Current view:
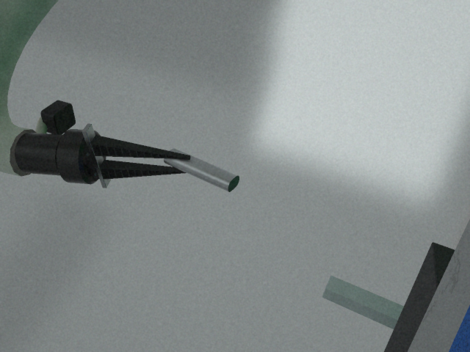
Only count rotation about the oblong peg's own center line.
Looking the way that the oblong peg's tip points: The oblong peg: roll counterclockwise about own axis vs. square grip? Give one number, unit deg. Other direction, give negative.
10
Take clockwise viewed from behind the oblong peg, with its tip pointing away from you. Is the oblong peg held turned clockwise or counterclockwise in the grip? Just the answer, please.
Counterclockwise
